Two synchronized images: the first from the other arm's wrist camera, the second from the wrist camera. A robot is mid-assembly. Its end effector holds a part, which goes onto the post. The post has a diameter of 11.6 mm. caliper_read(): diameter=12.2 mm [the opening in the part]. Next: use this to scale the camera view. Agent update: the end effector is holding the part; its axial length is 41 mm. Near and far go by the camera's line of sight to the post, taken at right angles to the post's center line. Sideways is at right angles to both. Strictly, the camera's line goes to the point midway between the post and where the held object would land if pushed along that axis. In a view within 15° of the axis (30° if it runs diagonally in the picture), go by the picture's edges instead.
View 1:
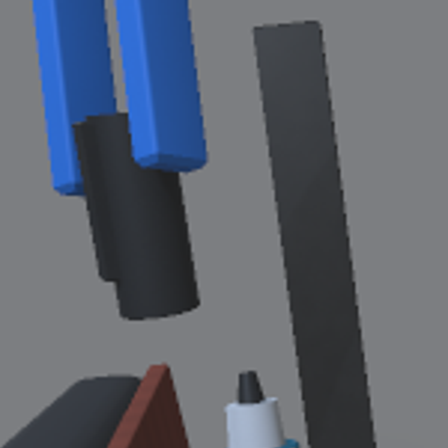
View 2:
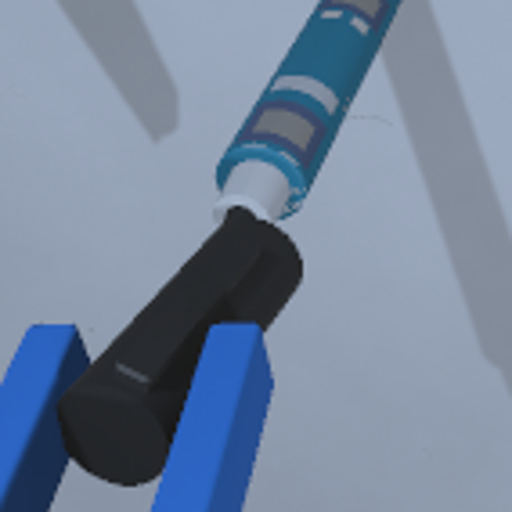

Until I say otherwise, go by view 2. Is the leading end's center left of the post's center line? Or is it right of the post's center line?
Right
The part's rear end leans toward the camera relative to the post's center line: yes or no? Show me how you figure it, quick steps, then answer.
If it were straight, the part would be seen about 45° from end-on
It's seen about 42° from end-on
Its rear end leans 45 - 42 = 3° toward the camera, so its leading end points away from the camera
=> Yes
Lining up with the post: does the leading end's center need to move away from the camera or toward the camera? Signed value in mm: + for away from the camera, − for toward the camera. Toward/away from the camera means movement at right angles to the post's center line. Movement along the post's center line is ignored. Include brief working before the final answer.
View 2: leading end at [257, 259], post at [228, 242]
View 1: leading end at [160, 310], post at [247, 372]
Let g be the gap along the axis, d the offset away from view 2's camera, and s the offset to the right in view 2
s ≈ 5.4 mm
In view 2 it looks 0.4 mm out along the axis: 0.7 g + 0.71 d - 0.01 s = 0.4
In view 1 it looks 15.3 mm out along the axis: 0.99 g + 0.03 d + 0.1 s = 15.3
Solving: g = 15.3 mm, d = -14.5 mm
=> 14.5
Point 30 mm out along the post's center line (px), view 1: [227, 231]
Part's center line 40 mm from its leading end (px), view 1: [128, 115]
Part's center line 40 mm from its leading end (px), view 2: [113, 433]
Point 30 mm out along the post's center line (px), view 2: [157, 370]
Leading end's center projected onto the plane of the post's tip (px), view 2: [287, 199]
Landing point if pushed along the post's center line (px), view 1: [171, 383]
